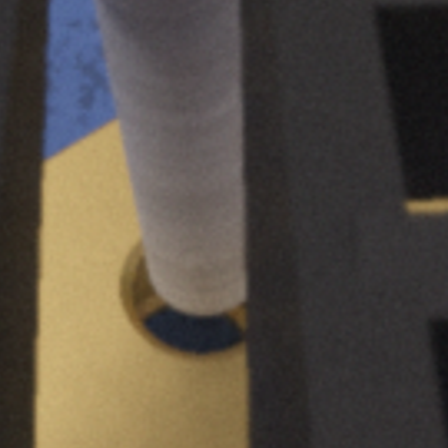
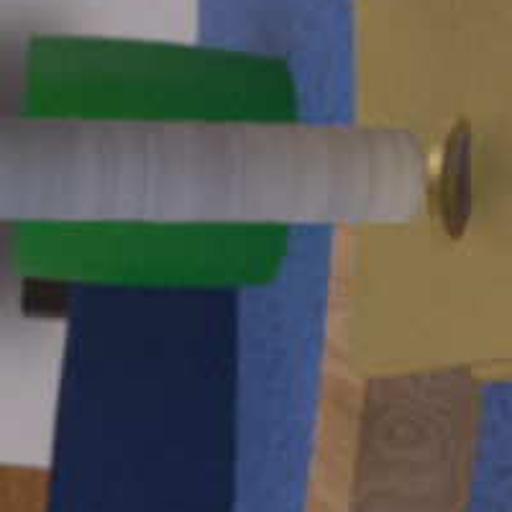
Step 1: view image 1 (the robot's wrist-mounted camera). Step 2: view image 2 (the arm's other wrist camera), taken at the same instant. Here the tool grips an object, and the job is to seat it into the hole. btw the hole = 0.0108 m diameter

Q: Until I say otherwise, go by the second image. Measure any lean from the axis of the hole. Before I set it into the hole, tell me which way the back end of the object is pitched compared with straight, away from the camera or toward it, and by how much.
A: Toward the camera by 6°
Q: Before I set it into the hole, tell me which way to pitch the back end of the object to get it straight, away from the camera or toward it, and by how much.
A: Away from the camera by 6°
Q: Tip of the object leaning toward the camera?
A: No
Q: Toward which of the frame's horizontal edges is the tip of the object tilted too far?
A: Toward the top edge
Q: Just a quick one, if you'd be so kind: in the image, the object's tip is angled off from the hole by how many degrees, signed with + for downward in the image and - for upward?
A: -3°
